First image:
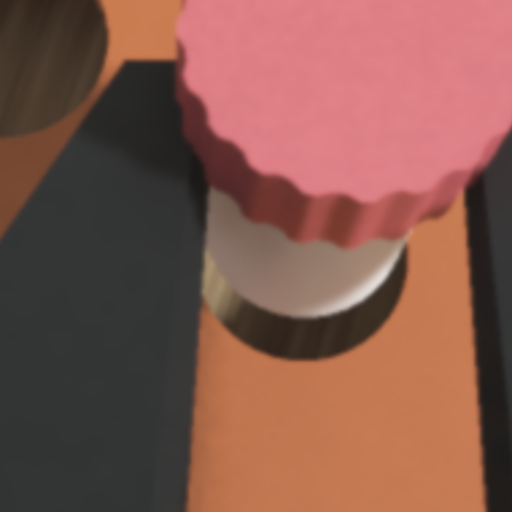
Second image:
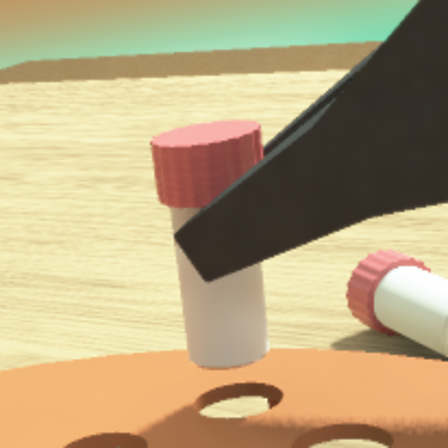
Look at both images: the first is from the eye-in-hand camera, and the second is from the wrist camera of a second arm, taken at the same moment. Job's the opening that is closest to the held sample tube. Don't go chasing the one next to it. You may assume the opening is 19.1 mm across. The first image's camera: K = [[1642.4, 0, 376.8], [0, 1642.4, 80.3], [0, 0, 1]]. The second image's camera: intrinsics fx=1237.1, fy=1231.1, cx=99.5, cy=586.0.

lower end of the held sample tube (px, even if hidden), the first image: [303, 219]
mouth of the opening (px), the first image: [302, 254]
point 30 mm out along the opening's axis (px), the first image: [332, 158]
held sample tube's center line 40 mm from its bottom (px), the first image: [350, 55]
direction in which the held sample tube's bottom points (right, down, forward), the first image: [-0.11, 0.33, 0.94]
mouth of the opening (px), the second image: [238, 399]
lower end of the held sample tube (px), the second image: [229, 356]
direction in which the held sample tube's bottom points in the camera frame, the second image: [0.15, 0.85, 0.50]
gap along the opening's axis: 10.0 mm
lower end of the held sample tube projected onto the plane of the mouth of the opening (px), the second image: [234, 401]
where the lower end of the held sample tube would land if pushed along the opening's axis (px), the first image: [295, 247]
